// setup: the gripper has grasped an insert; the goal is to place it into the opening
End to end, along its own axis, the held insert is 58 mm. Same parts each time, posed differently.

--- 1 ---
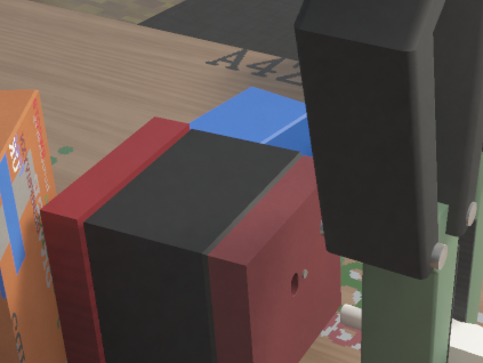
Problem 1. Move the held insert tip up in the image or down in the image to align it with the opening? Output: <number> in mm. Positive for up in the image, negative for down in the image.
3.4
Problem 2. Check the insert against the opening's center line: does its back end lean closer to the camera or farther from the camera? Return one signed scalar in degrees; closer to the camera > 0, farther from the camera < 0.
1
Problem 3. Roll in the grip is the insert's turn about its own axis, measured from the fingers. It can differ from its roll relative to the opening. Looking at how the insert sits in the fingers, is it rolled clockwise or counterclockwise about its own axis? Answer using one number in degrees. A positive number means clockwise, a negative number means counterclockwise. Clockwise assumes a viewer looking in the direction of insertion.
0
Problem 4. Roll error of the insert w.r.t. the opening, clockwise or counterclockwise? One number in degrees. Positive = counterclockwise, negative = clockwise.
0
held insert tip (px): [343, 314]
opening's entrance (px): [294, 284]
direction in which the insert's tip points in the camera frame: [-0.85, -0.24, 0.47]

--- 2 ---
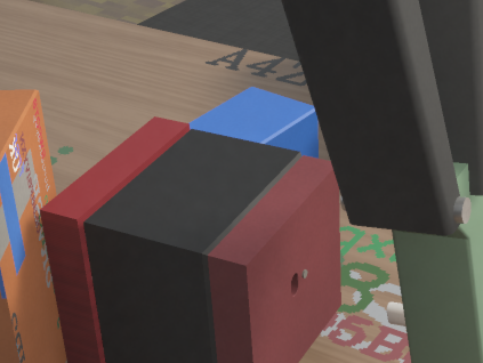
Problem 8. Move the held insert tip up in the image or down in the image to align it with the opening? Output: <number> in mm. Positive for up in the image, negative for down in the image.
0.5
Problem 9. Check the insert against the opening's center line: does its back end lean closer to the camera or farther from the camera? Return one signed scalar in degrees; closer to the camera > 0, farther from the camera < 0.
7
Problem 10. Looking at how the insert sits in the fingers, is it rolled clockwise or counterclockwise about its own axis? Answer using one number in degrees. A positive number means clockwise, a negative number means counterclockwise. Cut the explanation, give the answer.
-2
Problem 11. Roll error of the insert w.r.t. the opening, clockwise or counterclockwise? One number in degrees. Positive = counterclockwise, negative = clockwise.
0
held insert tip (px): [390, 312]
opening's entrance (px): [294, 284]
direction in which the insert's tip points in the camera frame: [-0.84, -0.09, 0.54]

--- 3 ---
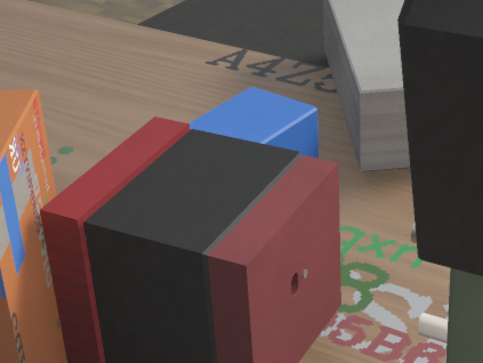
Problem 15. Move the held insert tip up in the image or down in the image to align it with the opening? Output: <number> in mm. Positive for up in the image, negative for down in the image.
1.0
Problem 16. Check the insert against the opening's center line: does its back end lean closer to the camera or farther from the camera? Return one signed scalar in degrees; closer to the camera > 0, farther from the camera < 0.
-1
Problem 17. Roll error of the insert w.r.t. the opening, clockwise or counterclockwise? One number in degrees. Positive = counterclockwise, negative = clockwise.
-6
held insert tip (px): [420, 323]
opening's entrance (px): [294, 284]
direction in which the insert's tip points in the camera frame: [-0.88, -0.22, 0.43]

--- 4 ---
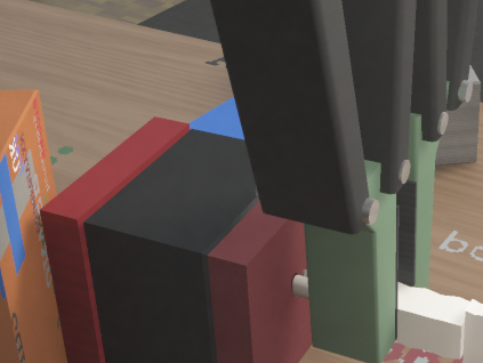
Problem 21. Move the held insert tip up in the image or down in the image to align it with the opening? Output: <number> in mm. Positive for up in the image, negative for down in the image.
0.0
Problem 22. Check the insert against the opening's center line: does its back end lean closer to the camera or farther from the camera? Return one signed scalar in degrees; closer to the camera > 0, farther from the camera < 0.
0
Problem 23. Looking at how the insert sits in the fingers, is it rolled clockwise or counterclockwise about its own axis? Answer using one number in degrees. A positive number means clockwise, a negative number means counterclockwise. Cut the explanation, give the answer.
0
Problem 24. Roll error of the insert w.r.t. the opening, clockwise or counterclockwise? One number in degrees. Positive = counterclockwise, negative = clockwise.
0
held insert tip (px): [295, 284]
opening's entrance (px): [294, 284]
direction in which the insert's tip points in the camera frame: [-0.87, -0.20, 0.44]

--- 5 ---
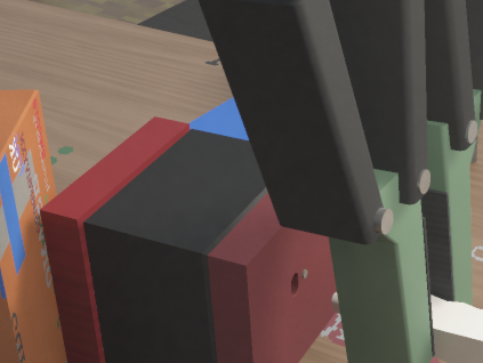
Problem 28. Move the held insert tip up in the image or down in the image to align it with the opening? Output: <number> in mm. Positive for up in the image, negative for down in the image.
1.3
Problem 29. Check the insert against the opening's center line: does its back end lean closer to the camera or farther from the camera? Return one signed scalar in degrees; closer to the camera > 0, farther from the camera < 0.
7
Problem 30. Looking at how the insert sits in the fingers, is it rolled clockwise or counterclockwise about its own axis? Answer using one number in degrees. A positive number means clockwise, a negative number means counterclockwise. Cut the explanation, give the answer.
-8
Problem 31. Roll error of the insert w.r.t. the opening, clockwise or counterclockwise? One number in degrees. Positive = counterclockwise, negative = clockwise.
8
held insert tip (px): [335, 302]
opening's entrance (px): [294, 284]
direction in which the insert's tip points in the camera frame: [-0.82, -0.17, 0.55]

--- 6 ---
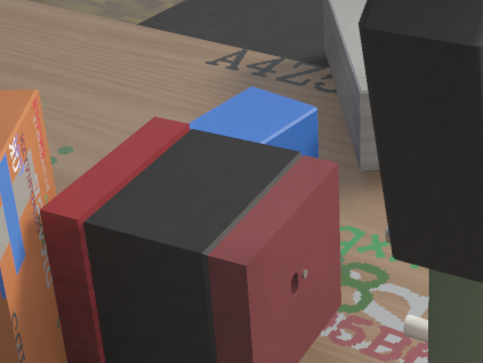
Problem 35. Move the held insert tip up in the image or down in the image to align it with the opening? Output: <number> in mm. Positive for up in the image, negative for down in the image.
2.1
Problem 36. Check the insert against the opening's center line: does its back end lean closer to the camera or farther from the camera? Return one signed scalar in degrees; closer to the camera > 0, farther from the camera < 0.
1
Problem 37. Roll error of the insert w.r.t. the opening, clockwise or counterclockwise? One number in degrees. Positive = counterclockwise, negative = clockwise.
0
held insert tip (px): [406, 325]
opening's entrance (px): [294, 284]
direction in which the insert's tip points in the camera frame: [-0.86, -0.22, 0.46]

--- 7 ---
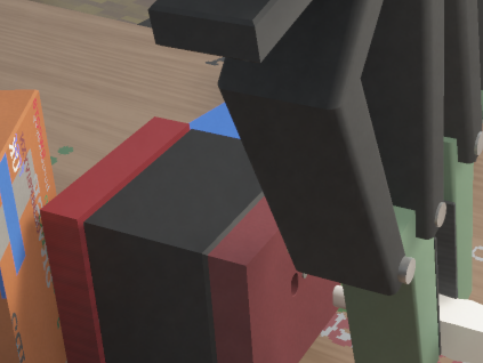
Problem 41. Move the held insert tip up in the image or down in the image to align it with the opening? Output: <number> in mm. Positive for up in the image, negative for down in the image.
0.0
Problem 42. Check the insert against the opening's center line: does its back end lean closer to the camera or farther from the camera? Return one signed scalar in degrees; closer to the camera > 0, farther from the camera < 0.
0
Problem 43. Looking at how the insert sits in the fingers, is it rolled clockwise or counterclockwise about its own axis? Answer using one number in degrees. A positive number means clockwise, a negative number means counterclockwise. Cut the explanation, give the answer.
10
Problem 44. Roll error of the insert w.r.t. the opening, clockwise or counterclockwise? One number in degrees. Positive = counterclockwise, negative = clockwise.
0
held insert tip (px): [335, 295]
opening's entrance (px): [294, 284]
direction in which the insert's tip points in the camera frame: [-0.88, -0.20, 0.44]

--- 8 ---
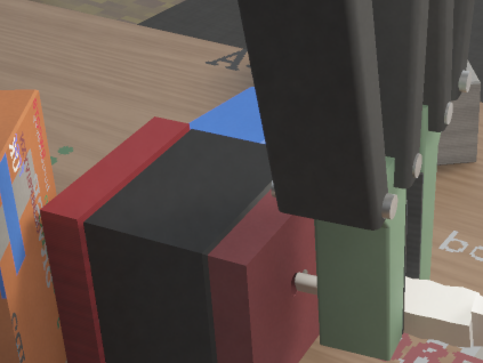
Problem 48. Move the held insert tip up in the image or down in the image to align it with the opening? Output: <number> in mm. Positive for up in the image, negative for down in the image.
-0.9
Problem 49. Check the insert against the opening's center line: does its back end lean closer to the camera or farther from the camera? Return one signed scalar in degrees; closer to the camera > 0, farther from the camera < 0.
-4
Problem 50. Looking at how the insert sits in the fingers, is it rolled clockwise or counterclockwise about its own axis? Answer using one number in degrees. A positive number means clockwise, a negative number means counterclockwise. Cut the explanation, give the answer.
-20
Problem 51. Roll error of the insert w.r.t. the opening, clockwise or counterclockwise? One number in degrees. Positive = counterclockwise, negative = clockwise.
20
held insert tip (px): [297, 281]
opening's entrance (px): [294, 284]
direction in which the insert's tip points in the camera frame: [-0.91, -0.17, 0.37]
